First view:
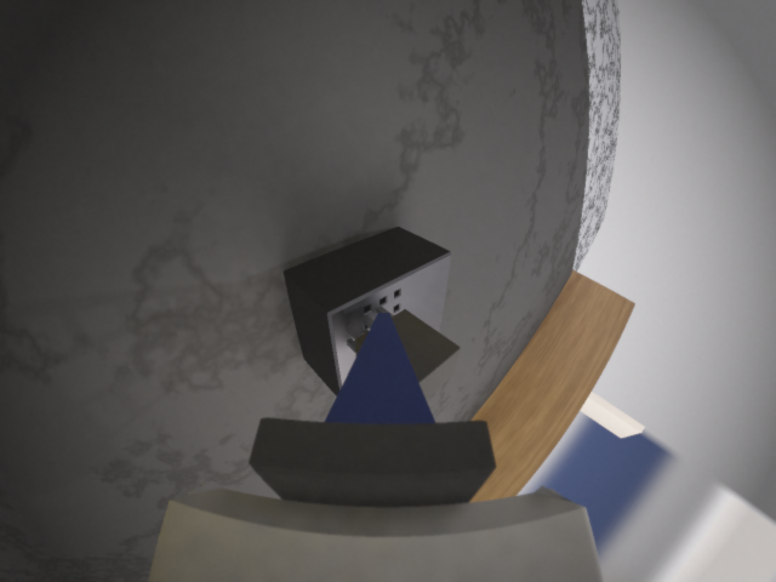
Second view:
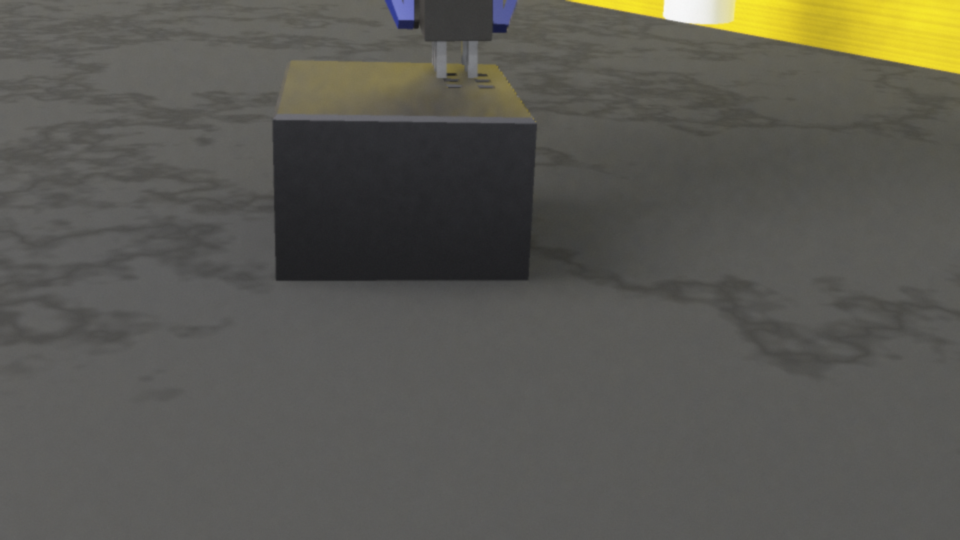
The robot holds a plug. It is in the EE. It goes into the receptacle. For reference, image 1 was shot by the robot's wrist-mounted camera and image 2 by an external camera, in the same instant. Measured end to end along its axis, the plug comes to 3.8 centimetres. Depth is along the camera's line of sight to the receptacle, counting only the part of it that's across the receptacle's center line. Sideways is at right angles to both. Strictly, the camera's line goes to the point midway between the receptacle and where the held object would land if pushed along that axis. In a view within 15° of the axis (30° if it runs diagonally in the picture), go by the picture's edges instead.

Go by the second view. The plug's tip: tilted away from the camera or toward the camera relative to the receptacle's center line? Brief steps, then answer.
If it were straight, the plug would be seen about 80° from end-on
It's seen about 78° from end-on
Its back end leans 80 - 78 = 2° toward the camera, so its tip points away from the camera
Answer: away
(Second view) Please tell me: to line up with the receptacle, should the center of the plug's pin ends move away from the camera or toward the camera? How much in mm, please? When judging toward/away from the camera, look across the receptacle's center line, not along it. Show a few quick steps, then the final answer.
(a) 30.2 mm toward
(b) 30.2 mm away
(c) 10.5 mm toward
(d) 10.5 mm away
The second view: tip at x=454, y=70, receptacle at x=467, y=80
The first view: tip at x=363, y=325, receptacle at x=383, y=308
Let g be the gap along the axis, d the offset away from the second view's camera, and s the offset to the right in the second view
s ≈ -3.5 mm
In the second view it looks 2.5 mm out along the axis: 0.98 g + 0.18 d = 2.5
In the first view it looks 10.0 mm across the axis (down is positive): 0.72 d - 0.69 s = 10.0
Solving: g = 0.6 mm, d = 10.5 mm
Answer: c
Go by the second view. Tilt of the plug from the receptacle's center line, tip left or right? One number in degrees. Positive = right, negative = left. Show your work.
Tip at x=454, y=70
10 mm back along its center line: x=454, y=32
If it were straight, that would be at x=455, y=32
The difference has a component of 1.1 px left
At about 3.83 px/mm, that's 1.1 / 3.83 = 0.3 mm
Its back end leans asin(0.3 / 10) = 2° that way, so its tip points right
Answer: 2
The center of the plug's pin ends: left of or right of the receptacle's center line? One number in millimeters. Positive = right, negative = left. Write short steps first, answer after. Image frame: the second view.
Tip at x=454, y=70, receptacle at x=467, y=80
Gap along the axis ≈ 0.6 mm
Pushed straight in, it lands at x=454, y=72
Its miss has a component of 13.5 px left
Scale that way ≈ 3.85 px/mm
Offset = 13.5 / 3.85 = 3.5 mm
Answer: -3.5
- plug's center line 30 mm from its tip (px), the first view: x=418, y=369
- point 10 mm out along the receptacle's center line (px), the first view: x=399, y=321
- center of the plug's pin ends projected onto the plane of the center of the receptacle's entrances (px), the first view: x=363, y=324
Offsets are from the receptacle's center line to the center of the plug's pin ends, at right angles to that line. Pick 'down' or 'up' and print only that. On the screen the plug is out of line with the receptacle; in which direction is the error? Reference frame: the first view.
down
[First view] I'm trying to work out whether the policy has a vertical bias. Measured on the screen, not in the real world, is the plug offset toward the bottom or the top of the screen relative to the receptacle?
Bottom
